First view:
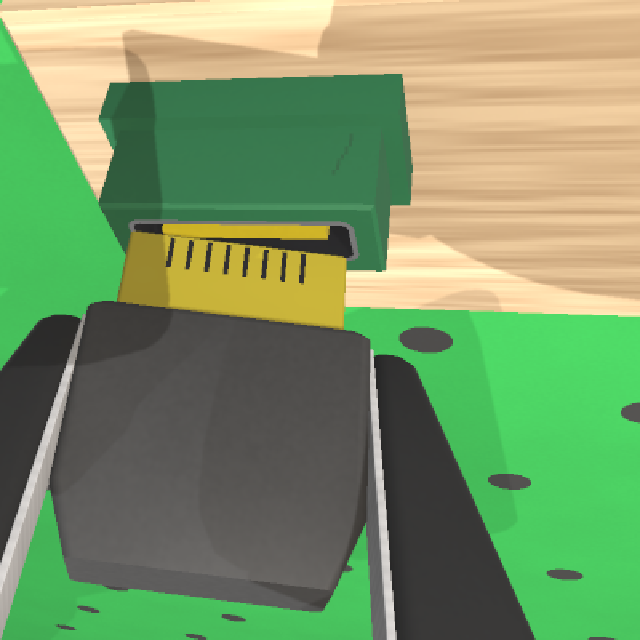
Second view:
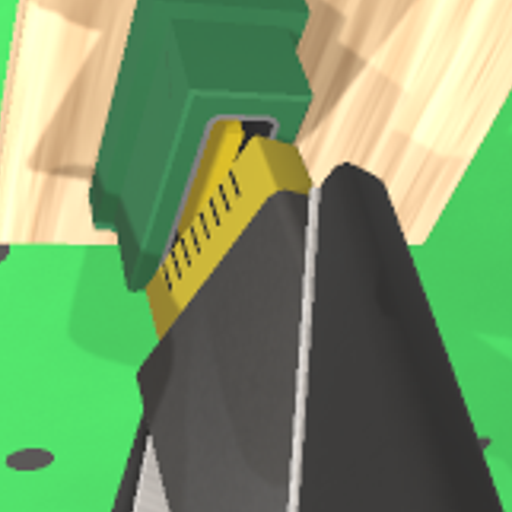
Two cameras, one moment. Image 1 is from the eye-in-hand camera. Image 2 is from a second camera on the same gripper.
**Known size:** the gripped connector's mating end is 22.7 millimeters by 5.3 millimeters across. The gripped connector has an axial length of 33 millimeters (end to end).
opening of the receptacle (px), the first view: [242, 240]
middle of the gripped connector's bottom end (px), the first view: [237, 255]
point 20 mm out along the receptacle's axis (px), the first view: [209, 415]
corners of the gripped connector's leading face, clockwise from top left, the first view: [130, 228], [347, 255], [339, 281], [131, 255]
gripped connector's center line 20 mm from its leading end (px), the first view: [215, 437]
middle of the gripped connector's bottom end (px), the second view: [217, 220]
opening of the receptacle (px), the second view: [214, 204]
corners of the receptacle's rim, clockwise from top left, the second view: [214, 118], [275, 121], [213, 276], [160, 276]
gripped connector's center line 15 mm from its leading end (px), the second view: [257, 340]
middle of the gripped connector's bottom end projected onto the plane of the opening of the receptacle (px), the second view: [213, 206]
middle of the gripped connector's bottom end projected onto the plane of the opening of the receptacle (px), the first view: [240, 240]

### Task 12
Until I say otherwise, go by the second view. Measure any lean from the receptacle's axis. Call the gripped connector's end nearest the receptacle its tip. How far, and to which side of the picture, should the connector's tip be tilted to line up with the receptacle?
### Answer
2.3° to the right

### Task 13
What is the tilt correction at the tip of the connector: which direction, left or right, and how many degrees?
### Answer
Right, 2.3°

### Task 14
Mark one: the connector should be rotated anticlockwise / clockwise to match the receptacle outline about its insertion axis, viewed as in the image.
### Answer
anticlockwise

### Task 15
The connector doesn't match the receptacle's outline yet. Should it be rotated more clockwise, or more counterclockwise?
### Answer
It should be rotated more counterclockwise.

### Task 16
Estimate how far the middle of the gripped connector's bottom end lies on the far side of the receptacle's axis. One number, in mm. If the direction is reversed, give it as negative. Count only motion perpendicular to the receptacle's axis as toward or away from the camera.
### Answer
0

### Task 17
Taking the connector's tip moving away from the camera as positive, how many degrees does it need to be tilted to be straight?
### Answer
-2.2°

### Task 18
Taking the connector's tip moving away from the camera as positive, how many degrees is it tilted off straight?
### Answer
2.2°

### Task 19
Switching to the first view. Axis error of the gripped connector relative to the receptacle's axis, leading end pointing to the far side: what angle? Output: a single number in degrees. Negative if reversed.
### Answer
-0.3
